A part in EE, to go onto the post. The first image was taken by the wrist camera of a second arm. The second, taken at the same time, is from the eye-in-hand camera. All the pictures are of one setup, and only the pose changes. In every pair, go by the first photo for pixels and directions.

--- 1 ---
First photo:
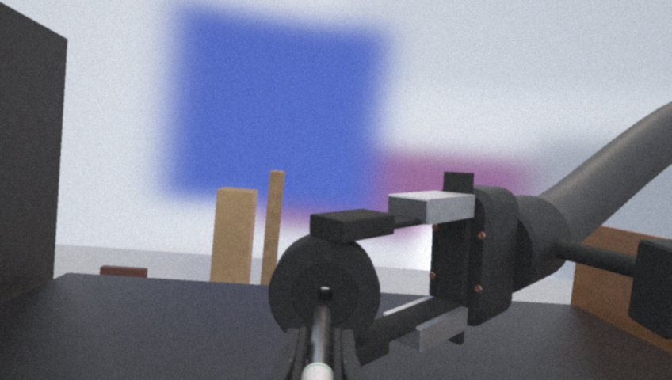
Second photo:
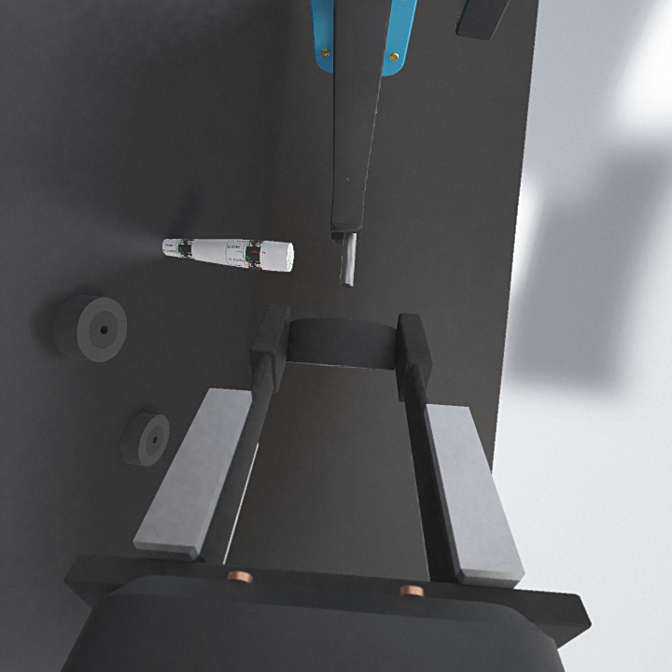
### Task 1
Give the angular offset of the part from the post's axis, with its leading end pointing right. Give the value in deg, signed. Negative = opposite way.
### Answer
0
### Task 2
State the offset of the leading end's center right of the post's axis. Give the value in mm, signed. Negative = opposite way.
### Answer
0.5
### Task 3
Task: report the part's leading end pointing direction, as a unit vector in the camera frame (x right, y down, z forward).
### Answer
[0.01, 0.09, -1.00]

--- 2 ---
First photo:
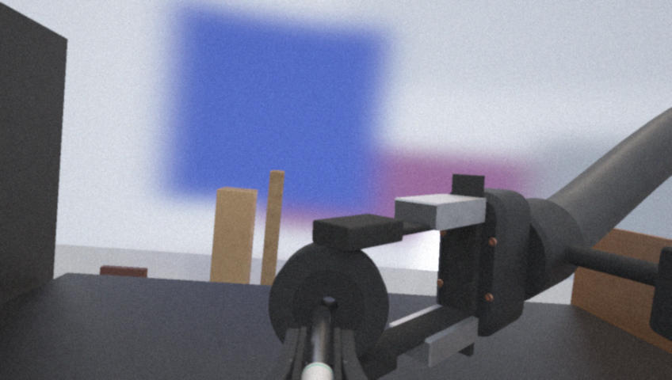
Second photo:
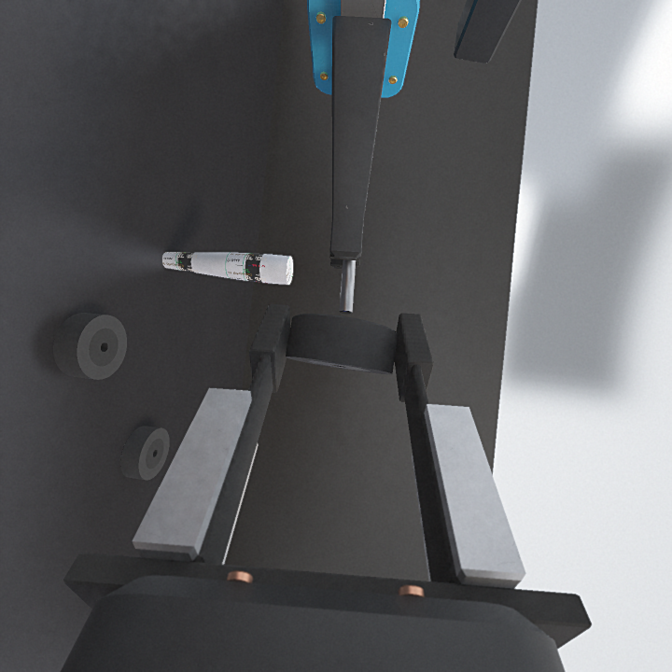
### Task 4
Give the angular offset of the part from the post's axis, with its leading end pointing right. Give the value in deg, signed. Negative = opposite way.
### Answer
-1
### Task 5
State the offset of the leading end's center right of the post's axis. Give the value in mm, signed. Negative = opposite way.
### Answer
2.5
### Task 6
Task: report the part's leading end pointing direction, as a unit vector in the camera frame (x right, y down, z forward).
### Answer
[-0.01, 0.01, -1.00]

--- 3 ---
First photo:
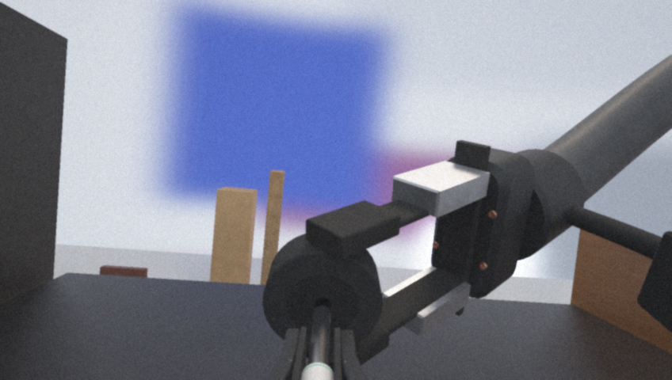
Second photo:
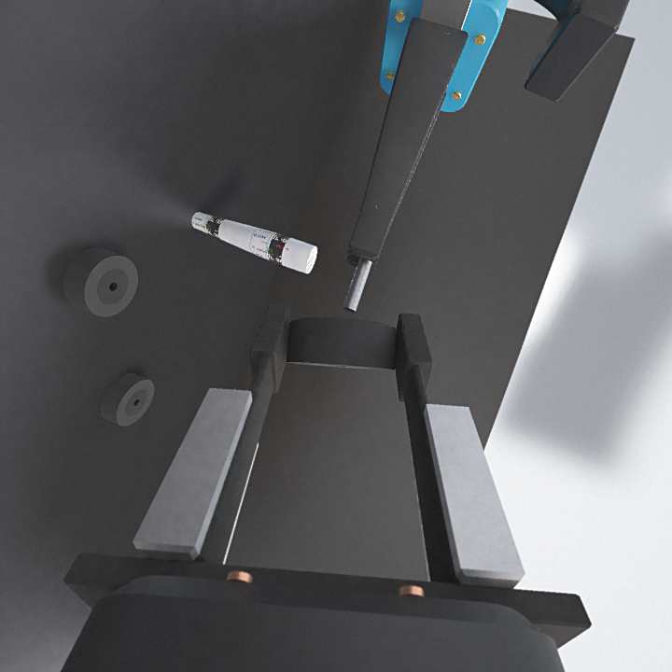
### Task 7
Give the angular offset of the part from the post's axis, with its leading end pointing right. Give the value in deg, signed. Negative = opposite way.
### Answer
1
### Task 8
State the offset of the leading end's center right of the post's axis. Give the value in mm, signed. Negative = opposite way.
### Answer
0.0
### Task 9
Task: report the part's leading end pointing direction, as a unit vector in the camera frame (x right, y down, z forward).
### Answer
[0.01, 0.34, -0.94]

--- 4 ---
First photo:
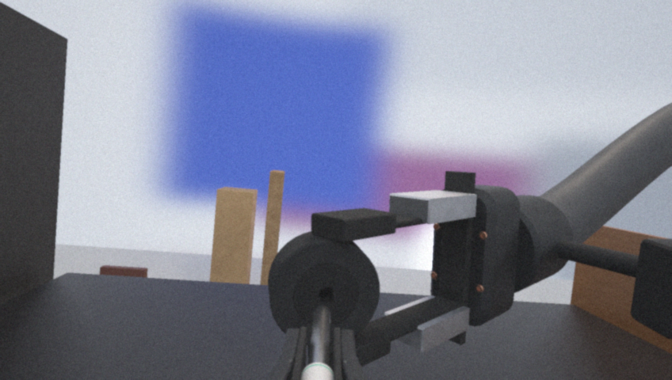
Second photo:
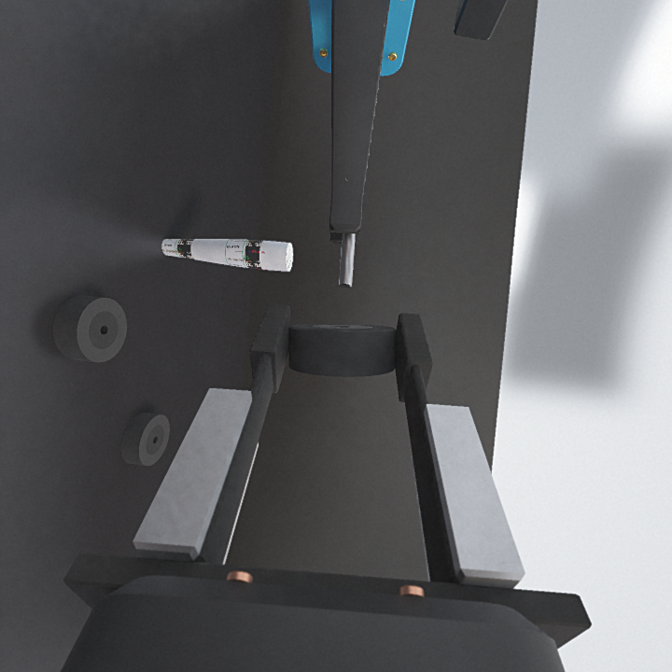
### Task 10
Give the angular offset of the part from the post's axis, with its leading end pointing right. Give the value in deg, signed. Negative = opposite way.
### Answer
11
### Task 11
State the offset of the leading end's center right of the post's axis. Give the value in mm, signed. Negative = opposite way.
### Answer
1.4
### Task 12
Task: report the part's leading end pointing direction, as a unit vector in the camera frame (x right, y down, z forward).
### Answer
[0.20, 0.14, -0.97]

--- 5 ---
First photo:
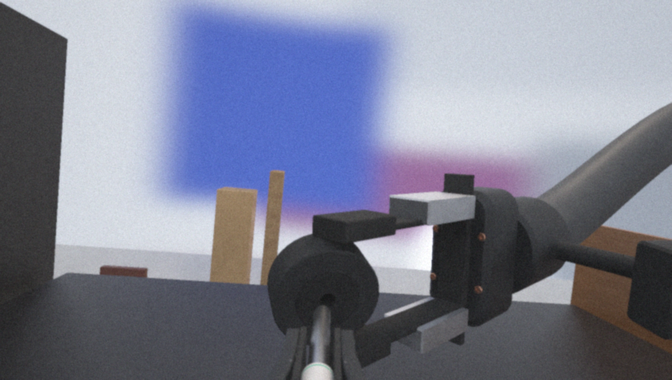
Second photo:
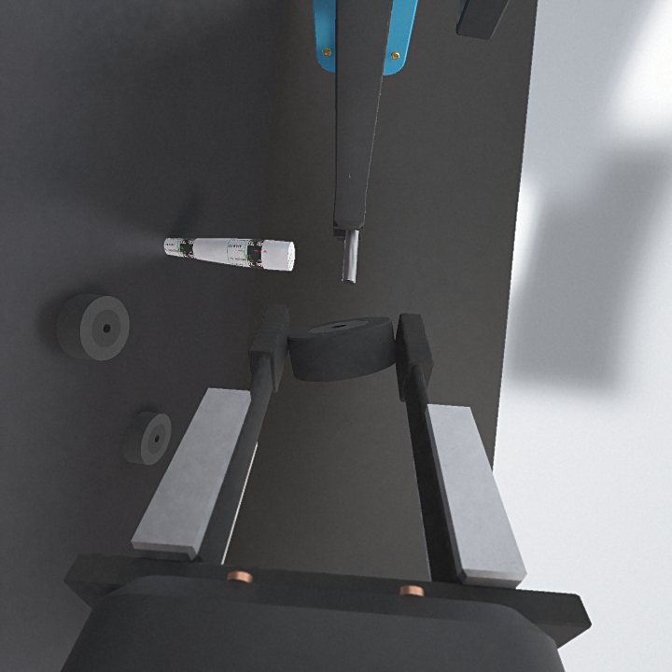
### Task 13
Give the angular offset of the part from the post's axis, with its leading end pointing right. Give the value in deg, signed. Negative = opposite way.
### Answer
16
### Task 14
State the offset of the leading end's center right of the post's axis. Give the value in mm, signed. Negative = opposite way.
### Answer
2.1
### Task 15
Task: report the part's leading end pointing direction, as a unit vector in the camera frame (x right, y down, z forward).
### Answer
[0.26, 0.32, -0.91]
